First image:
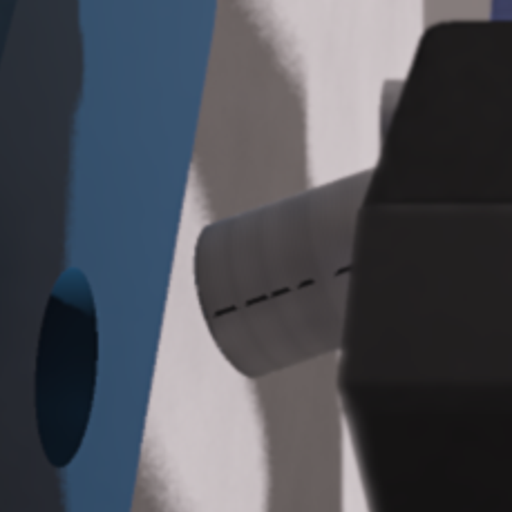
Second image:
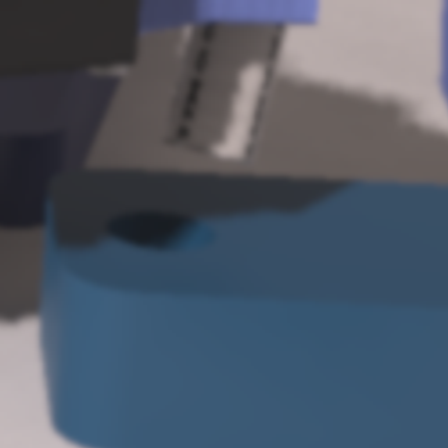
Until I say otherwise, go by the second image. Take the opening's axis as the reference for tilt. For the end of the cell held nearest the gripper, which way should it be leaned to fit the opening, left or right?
left

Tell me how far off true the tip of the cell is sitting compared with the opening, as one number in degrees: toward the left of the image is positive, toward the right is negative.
10°

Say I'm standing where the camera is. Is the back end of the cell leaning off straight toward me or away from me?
Away

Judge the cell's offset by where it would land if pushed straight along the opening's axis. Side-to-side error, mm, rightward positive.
4 mm
